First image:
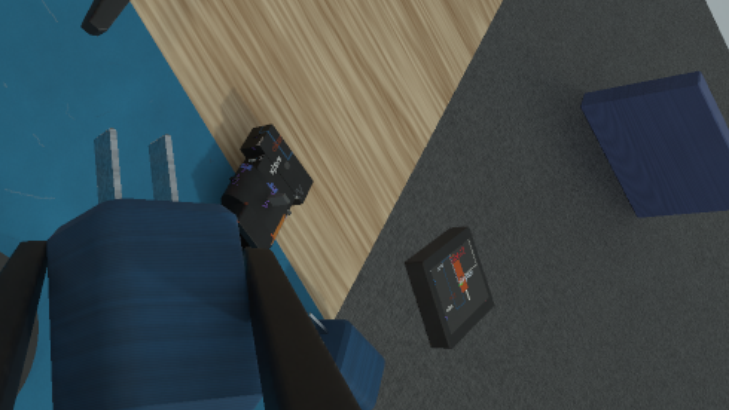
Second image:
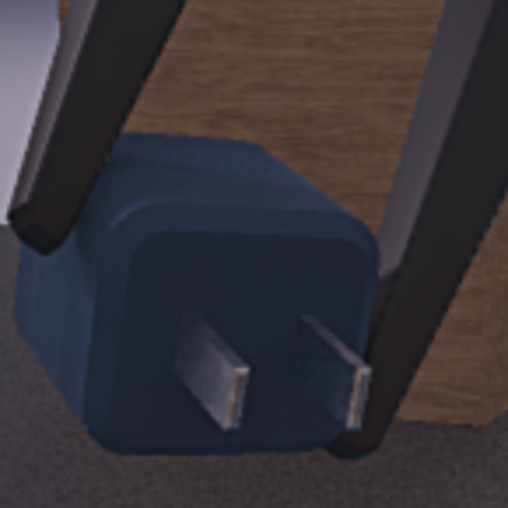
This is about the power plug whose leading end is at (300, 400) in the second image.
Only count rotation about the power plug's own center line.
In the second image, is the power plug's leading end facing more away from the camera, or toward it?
toward
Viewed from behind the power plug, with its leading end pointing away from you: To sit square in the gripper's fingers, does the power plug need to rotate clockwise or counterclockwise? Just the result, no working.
counterclockwise
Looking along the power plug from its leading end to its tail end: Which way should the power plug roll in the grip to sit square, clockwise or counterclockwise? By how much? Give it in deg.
clockwise, 31°
